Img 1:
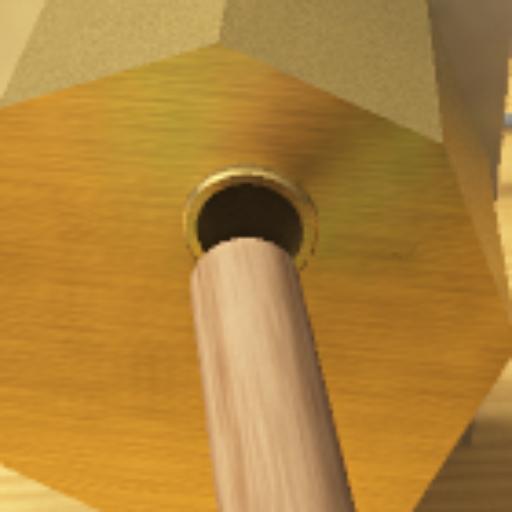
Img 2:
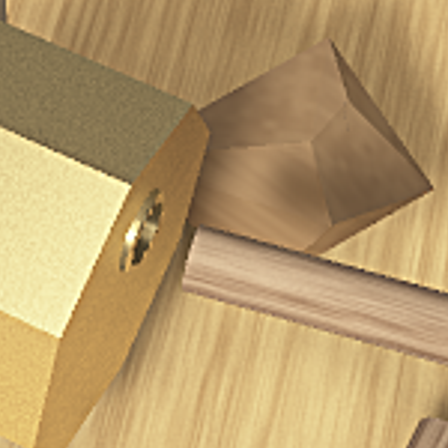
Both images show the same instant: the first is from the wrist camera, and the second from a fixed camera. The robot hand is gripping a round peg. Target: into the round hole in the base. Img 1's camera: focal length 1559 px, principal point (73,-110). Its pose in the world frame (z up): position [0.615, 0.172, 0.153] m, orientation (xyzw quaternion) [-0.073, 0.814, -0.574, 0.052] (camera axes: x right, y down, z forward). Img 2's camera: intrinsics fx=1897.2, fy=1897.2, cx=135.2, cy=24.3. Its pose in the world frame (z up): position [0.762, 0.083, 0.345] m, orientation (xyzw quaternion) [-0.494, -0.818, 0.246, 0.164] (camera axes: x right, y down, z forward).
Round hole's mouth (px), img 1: (249,230)
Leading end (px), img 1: (245,285)
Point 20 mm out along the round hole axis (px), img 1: (237,340)
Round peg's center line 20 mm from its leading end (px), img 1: (267,408)
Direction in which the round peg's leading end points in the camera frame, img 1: [0.00, -0.33, 0.94]
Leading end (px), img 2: (191,257)
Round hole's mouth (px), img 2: (147,233)
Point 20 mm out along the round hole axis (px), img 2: (255,282)
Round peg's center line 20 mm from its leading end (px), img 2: (306,289)
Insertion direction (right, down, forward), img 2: [-0.90, -0.38, 0.23]
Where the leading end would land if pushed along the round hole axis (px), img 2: (147,237)
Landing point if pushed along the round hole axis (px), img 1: (249,243)
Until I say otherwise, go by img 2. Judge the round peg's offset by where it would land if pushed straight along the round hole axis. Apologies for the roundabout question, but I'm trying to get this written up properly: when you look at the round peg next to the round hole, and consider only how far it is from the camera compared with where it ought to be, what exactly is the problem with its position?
It's too far from the camera
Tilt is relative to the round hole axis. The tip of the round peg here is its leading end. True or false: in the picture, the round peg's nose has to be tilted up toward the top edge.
True
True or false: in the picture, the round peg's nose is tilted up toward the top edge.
False
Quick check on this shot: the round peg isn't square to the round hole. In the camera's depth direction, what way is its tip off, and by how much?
Toward the camera, 4°
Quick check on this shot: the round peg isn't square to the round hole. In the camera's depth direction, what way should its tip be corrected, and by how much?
Away from the camera, 4°
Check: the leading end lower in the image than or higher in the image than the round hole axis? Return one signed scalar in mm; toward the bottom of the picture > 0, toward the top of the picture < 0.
1
